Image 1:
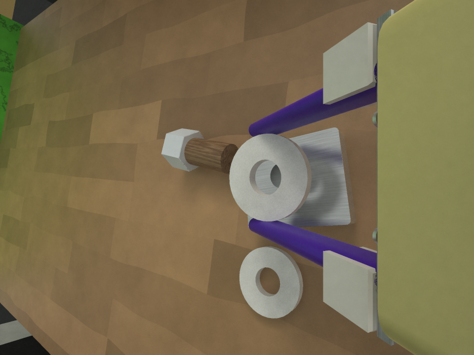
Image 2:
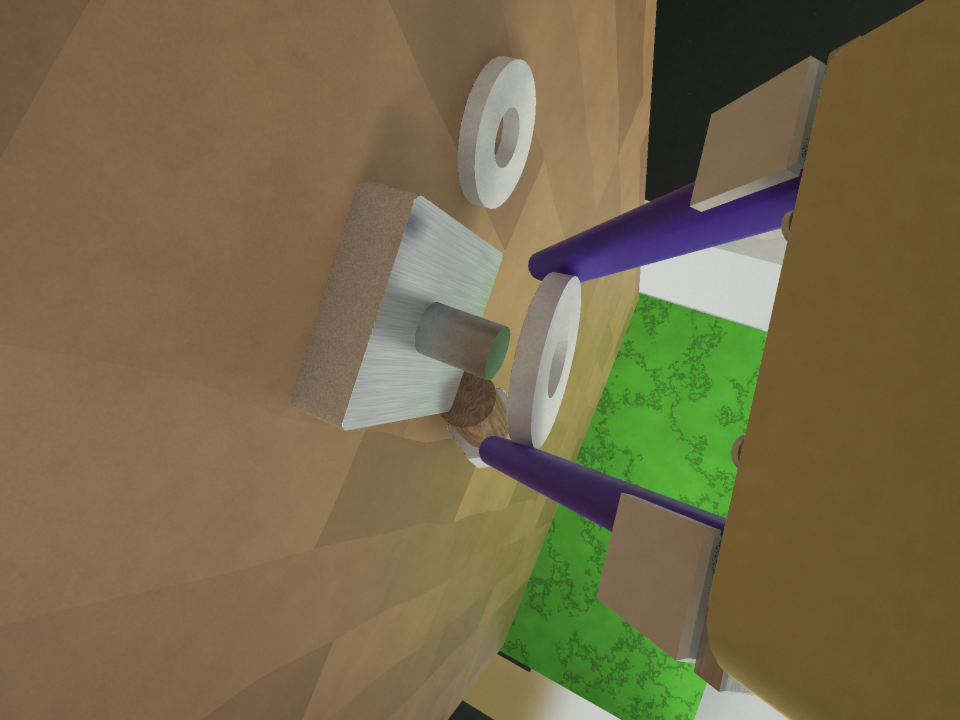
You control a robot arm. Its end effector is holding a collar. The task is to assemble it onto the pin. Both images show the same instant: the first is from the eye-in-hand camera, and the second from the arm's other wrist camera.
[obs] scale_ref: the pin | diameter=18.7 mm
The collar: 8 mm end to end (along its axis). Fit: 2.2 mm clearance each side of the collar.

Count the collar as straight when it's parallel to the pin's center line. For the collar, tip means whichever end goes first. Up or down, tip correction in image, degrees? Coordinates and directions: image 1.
Down 7°

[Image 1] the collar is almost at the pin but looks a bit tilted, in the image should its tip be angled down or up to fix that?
its tip should be angled down.

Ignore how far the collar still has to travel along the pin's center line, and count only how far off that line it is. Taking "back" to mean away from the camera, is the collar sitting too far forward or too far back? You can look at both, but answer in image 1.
too far back

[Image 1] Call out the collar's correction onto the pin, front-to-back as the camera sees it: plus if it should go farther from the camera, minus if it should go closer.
-2 mm

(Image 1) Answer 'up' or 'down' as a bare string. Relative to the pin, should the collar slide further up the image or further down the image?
up

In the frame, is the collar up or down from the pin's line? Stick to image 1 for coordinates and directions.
It's down from the line in the frame.

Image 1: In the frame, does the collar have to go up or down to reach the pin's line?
It has to go up in the frame.
